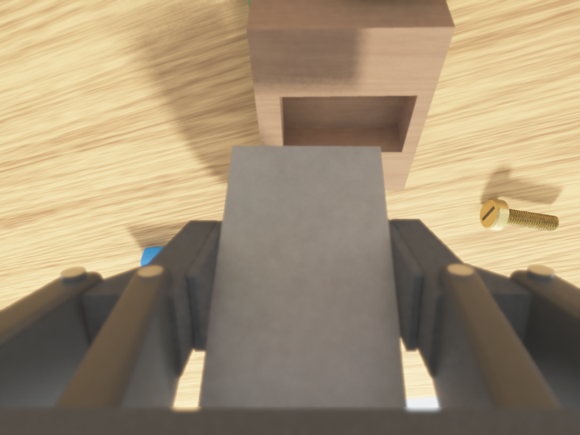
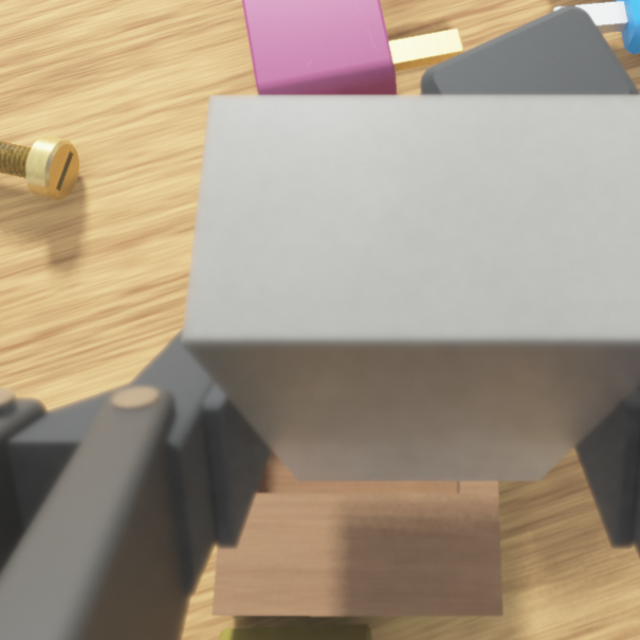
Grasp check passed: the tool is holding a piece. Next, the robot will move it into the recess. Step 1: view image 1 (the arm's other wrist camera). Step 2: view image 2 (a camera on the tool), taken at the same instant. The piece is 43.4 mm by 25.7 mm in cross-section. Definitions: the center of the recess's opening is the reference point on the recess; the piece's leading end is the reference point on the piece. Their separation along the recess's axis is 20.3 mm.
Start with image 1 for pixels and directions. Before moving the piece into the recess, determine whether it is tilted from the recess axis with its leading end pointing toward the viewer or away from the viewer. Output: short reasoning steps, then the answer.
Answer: Leading end at [306, 172]
50 mm back along its center line: [303, 327]
If it were straight, that would be at [307, 324]
The difference has a component of 3.2 px away from the viewer
At about 1.36 px/mm, that's 3.2 / 1.36 = 2.4 mm
Its rear end leans asin(2.4 / 50) = 3° that way, so its leading end points toward the viewer
So: toward

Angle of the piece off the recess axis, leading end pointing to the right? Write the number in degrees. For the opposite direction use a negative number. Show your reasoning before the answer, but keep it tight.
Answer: Leading end at [306, 172]
50 mm back along its center line: [303, 327]
If it were straight, that would be at [307, 324]
The difference has a component of 4.0 px to the left
At about 3.91 px/mm, that's 4.0 / 3.91 = 1.0 mm
Its rear end leans asin(1.0 / 50) = 1° that way, so its leading end points to the right
So: 1

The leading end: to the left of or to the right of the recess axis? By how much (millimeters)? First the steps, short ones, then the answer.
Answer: Leading end at [306, 172], recess at [345, 126]
Gap along the axis ≈ 20.3 mm
Pushed straight in, it lands at [305, 126]
Its miss has a component of 39.3 px to the left
Scale that way ≈ 2.9 px/mm
Offset = 39.3 / 2.9 = 13.6 mm
So: left, 13.6 mm

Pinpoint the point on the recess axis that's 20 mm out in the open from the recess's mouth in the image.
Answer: [348, 171]

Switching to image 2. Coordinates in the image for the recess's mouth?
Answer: [354, 428]

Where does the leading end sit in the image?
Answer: [418, 410]

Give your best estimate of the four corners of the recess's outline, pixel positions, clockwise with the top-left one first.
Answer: [253, 368], [457, 367], [459, 493], [245, 493]

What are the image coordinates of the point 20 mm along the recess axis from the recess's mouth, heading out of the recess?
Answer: [345, 411]

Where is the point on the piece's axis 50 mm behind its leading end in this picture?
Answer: [423, 318]

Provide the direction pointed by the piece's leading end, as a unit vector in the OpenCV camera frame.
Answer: [0.00, 0.37, 0.93]

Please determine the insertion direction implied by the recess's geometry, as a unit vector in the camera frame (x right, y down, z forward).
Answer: [0.02, 0.33, 0.94]

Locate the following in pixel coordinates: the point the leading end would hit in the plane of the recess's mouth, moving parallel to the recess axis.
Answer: [418, 428]

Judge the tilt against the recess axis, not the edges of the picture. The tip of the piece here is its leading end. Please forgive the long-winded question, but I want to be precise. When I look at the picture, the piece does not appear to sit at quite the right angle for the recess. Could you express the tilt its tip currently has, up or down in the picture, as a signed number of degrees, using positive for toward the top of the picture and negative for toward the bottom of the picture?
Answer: -3°
